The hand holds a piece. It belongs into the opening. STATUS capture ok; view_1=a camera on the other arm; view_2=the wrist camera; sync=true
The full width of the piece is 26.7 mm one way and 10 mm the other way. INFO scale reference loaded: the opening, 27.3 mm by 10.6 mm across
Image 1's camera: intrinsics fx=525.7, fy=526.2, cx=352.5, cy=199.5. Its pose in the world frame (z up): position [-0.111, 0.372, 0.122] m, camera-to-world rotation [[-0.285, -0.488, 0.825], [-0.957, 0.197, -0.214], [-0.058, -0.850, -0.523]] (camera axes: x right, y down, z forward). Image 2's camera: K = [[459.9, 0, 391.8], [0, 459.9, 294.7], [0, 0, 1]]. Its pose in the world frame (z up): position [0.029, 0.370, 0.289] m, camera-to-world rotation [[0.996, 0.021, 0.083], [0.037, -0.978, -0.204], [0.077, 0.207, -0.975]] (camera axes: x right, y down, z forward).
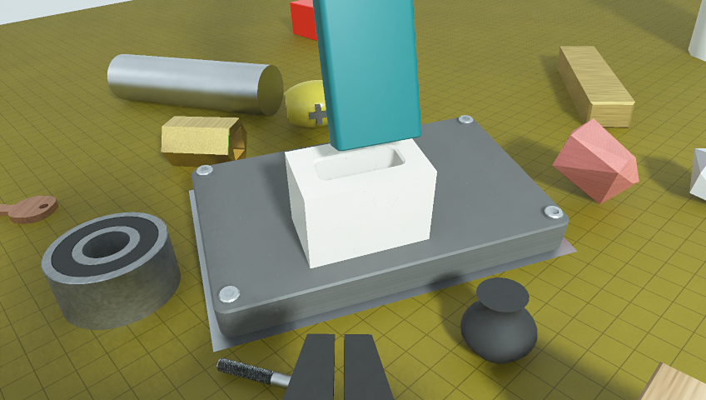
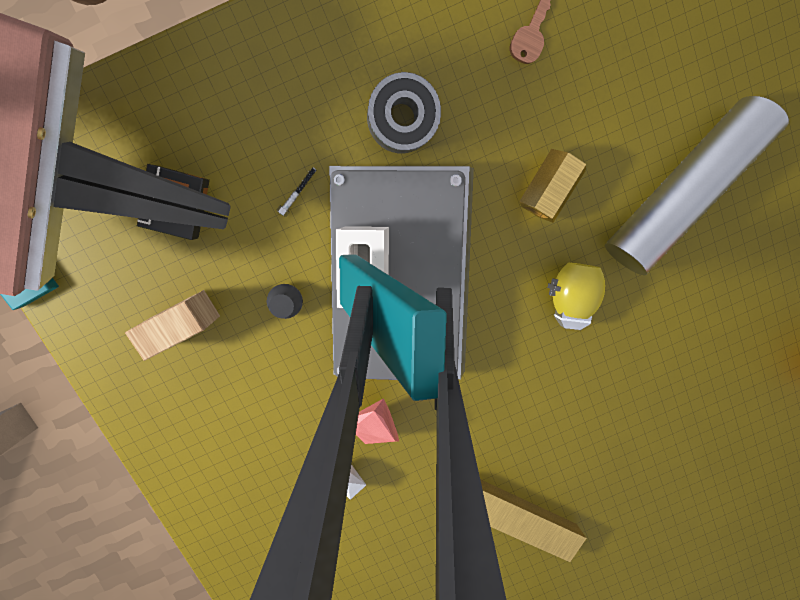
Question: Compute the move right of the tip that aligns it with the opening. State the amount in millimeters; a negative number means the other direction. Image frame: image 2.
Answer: 4

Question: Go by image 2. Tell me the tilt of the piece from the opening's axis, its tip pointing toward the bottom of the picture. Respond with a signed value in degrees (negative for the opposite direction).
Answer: -1

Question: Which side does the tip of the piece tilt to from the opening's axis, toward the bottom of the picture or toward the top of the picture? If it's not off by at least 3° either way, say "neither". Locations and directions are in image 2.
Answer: neither

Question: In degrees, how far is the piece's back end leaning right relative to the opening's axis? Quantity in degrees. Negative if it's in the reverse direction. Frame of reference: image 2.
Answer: 21

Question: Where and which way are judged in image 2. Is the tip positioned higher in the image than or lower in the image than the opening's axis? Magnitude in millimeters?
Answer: Lower, 4 mm
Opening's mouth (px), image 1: (358, 161)
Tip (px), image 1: (376, 141)
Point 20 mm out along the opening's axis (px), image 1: (358, 106)
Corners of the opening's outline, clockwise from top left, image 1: (312, 160), (392, 144), (405, 162), (322, 180)
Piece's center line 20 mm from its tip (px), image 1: (369, 73)
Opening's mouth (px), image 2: (360, 269)
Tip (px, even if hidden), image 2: (348, 280)
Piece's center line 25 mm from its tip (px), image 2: (359, 290)
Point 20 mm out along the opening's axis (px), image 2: (353, 276)
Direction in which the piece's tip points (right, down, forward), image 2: [-0.28, -0.22, 0.93]
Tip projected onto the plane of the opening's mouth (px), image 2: (352, 277)
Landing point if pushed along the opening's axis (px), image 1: (375, 166)

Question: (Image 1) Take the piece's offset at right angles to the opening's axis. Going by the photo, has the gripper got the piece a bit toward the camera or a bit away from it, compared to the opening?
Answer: A bit toward the camera, 3 mm.

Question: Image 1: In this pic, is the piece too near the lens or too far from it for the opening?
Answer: Too near
